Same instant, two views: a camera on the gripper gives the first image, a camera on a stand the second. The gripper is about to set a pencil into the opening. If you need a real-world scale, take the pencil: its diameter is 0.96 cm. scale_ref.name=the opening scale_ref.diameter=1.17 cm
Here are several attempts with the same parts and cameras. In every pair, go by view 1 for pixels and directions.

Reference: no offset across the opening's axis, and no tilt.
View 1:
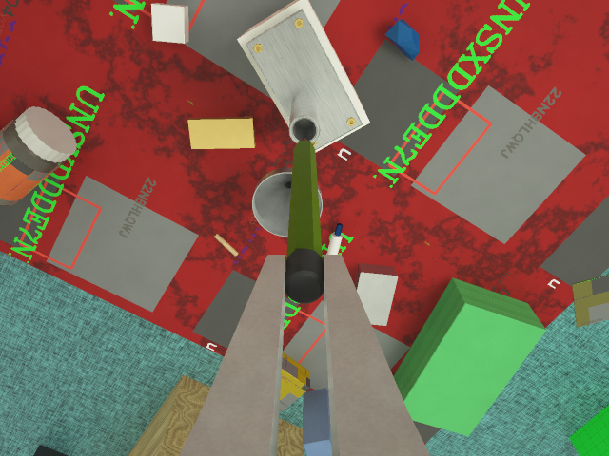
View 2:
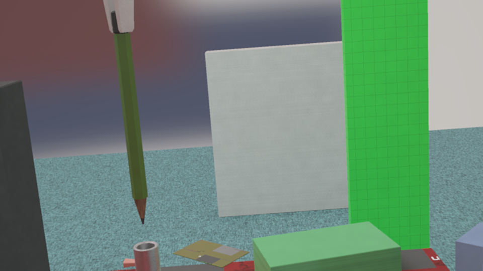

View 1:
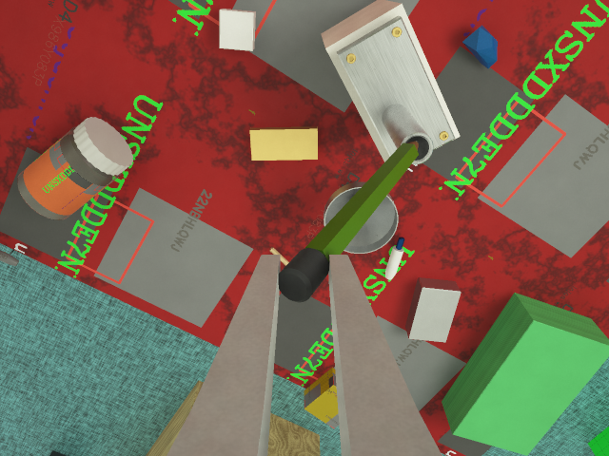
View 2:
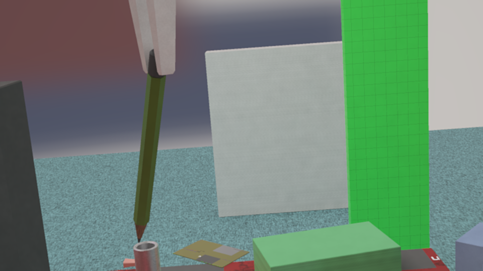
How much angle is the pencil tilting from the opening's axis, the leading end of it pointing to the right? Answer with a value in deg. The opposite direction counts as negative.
+25

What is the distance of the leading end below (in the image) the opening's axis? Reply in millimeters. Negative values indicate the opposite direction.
-4.6

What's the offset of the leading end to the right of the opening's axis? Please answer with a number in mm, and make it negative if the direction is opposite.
-1.0

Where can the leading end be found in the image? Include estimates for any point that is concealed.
(417, 141)

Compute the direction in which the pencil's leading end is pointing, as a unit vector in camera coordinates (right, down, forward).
[0.42, -0.41, 0.81]

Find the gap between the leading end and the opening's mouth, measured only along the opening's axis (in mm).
3.7 mm

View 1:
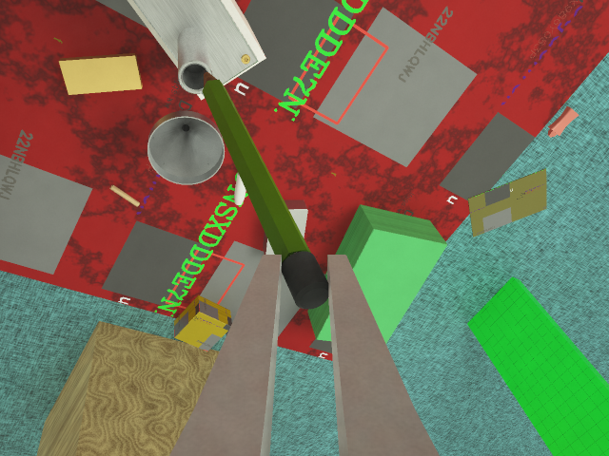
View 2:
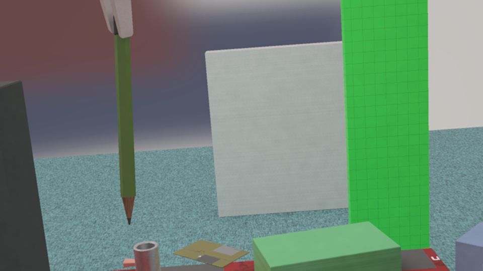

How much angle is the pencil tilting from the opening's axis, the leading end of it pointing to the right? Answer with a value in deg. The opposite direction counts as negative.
-8

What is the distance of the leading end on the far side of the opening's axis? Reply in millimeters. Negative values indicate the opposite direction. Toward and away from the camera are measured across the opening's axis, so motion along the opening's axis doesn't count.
-7.4

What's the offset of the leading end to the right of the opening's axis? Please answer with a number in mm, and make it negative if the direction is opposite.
+4.3

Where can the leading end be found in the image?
(204, 70)

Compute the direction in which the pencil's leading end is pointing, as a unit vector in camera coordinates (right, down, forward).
[-0.34, -0.64, 0.68]

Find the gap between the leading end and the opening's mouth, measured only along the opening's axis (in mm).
14.6 mm
